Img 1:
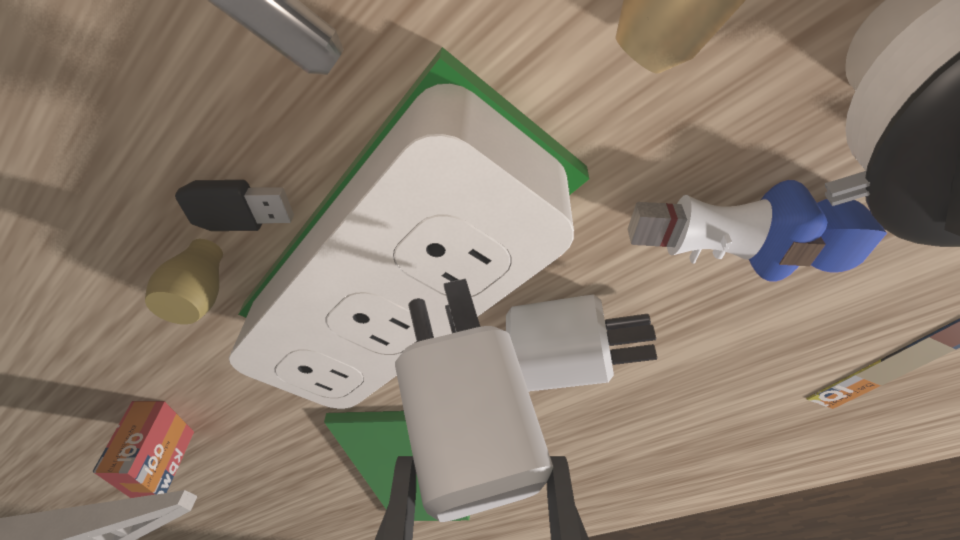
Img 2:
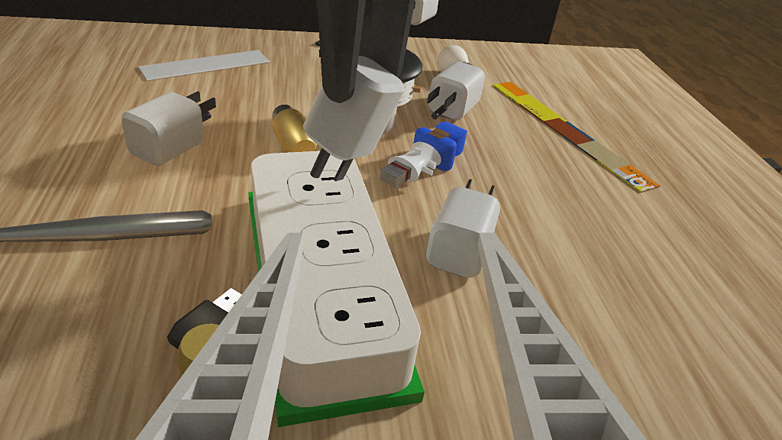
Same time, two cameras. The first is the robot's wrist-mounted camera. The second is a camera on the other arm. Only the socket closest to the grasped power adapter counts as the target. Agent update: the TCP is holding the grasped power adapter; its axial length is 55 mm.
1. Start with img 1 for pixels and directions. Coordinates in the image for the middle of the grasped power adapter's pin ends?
x=436, y=296

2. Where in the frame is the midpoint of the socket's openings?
x=452, y=260

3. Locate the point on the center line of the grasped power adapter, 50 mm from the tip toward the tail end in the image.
x=485, y=480

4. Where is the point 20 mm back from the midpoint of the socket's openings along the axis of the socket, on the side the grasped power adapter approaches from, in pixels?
x=446, y=313

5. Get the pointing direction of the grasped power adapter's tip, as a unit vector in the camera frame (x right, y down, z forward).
[-0.26, -0.83, 0.49]

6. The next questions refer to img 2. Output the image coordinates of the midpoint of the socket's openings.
x=320, y=186

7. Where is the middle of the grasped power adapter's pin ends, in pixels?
x=321, y=174

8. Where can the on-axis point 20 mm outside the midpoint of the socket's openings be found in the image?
x=321, y=151

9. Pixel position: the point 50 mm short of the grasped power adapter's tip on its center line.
x=367, y=79

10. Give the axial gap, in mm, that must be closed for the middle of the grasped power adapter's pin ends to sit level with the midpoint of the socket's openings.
11.0 mm

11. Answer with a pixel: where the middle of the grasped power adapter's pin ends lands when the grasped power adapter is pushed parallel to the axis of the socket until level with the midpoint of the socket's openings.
x=321, y=193

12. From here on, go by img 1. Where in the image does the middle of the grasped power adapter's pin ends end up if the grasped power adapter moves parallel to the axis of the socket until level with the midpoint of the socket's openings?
x=440, y=268

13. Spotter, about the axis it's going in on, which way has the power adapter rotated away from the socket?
Counterclockwise

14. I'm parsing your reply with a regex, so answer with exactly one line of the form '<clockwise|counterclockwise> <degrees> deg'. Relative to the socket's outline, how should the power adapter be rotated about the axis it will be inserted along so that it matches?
clockwise 39.8 deg

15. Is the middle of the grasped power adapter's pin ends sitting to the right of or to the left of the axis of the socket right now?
left

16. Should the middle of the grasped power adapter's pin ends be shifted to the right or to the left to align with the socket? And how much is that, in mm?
right, 3.1 mm

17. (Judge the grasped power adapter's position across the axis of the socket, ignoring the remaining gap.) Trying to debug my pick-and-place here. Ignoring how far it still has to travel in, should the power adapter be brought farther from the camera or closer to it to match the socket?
Closer

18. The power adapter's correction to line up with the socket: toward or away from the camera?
Toward

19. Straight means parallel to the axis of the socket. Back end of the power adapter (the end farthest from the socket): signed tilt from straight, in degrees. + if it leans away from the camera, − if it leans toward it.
10.6°

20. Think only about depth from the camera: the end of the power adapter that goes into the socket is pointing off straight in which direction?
Toward the camera

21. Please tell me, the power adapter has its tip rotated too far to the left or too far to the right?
Too far to the left.

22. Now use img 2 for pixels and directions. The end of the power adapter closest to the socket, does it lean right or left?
It leans left.

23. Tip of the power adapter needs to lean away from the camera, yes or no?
Yes
